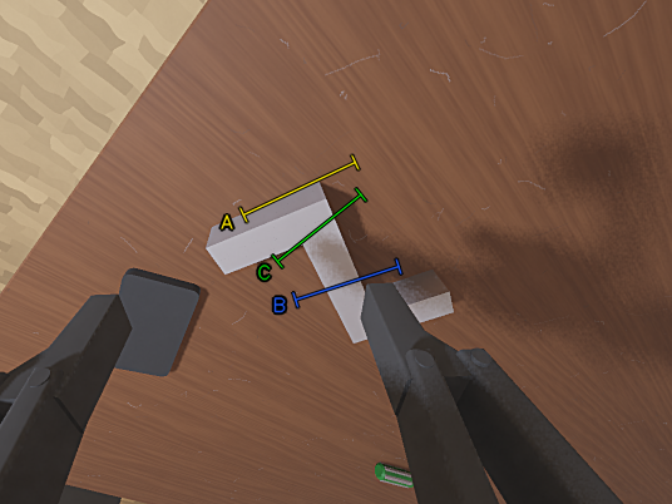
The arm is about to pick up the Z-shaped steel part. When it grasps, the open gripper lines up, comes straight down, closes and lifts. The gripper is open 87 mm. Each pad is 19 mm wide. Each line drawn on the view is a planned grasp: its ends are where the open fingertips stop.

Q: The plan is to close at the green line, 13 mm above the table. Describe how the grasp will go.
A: It swings in the fingers, since they grip too far from its center of mass.
